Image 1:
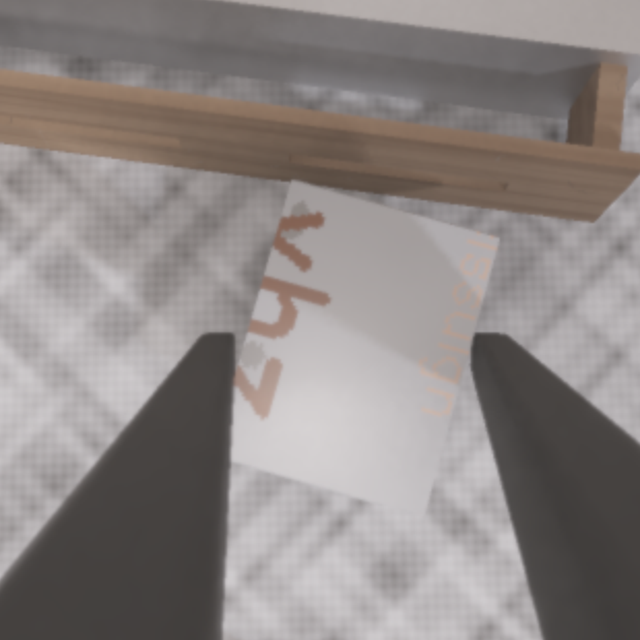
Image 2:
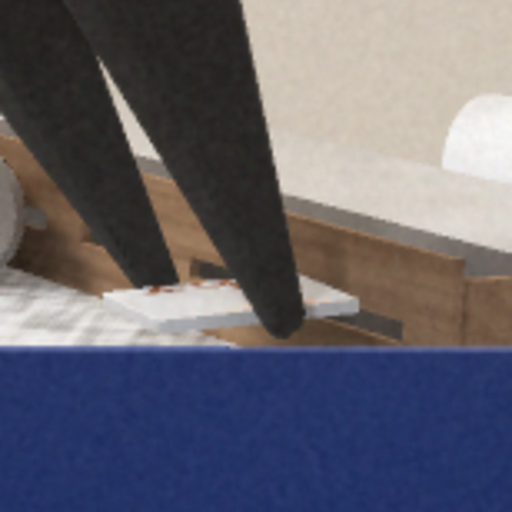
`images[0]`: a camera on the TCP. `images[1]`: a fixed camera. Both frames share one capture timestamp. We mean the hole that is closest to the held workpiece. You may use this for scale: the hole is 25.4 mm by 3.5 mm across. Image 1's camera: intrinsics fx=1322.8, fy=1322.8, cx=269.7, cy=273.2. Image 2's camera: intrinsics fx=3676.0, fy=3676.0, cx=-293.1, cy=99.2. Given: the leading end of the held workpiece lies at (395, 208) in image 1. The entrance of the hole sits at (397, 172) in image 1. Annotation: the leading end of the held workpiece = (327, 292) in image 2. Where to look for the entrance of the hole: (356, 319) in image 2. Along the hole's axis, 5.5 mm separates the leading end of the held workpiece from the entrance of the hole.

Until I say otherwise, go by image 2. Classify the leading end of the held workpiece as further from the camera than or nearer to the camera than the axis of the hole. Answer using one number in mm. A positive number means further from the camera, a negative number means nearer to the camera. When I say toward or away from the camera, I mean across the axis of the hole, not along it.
-0.8

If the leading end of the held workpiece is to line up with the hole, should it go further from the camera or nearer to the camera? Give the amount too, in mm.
further, 0.8 mm

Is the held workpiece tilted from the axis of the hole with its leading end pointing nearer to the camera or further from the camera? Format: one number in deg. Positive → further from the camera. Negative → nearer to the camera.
-9
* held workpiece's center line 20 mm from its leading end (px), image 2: (204, 305)
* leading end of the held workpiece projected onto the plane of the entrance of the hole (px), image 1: (401, 162)
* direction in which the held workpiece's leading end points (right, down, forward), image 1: [0.28, -0.96, 0.10]
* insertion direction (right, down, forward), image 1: [0.14, -0.97, 0.20]
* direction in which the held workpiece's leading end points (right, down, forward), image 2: [0.97, -0.09, 0.24]
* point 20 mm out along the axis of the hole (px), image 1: (376, 341)
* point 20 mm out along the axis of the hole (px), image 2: (243, 323)
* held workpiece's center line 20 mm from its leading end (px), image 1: (346, 381)

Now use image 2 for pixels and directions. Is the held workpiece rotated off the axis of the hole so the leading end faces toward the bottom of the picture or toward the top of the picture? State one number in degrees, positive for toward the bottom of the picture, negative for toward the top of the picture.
-4

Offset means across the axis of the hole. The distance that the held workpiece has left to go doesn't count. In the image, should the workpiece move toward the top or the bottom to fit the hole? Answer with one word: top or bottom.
bottom

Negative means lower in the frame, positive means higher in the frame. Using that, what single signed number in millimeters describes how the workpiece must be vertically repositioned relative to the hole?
-4.3 mm
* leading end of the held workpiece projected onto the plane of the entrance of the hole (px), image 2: (358, 291)
